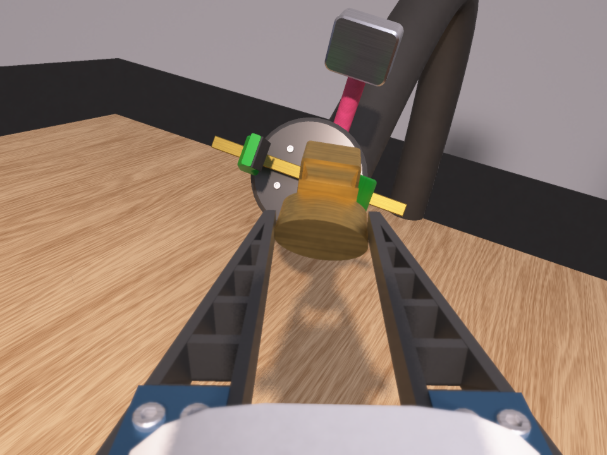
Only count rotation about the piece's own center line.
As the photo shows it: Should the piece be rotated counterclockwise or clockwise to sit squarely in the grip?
Counterclockwise
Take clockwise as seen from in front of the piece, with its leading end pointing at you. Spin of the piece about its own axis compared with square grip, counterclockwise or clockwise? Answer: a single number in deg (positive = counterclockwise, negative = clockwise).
7
